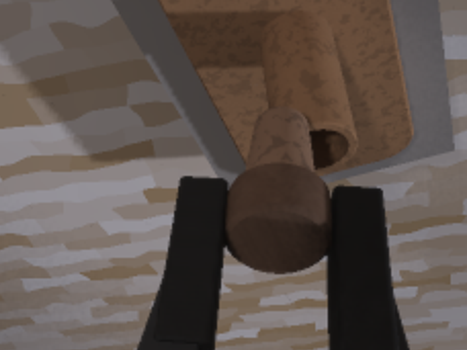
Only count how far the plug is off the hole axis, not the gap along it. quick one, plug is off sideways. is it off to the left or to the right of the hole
to the left

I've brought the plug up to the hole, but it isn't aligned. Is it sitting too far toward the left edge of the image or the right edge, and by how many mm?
The left edge, 6.8 mm

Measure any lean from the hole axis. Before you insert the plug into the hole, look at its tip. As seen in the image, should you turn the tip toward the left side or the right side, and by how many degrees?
The left side, 7 degrees

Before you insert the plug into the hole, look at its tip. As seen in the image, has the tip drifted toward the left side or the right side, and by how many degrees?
The right side, 7 degrees

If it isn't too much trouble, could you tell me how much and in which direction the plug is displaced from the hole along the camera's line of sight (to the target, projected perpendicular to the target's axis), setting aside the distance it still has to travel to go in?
12.1 mm toward the camera

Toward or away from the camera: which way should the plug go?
Away from the camera

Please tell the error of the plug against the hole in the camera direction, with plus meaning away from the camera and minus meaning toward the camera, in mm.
-12.1 mm

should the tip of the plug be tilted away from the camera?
no

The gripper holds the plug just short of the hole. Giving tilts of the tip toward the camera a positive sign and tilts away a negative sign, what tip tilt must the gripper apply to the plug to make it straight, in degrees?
+10°
